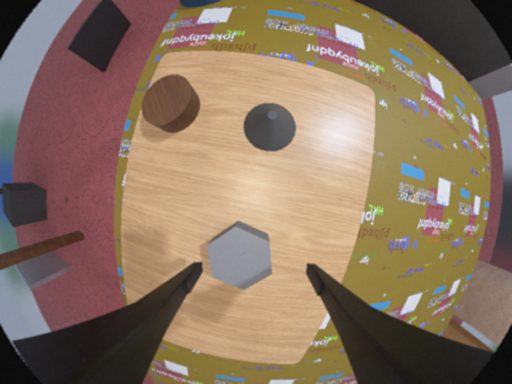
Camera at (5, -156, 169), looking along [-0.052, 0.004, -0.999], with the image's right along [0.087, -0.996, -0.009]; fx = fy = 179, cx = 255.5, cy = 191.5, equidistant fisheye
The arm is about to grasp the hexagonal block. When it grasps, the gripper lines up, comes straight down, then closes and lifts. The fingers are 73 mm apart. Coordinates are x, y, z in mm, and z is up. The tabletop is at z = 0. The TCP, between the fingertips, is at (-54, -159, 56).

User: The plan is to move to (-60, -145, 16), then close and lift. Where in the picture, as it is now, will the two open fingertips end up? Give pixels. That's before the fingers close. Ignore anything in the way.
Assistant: (200, 251) and (278, 253)

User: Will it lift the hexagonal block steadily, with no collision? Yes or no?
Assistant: Yes

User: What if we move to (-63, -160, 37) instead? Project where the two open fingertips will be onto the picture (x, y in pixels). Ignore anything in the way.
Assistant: (210, 265) and (299, 266)

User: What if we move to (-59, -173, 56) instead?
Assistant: (221, 275) and (323, 273)
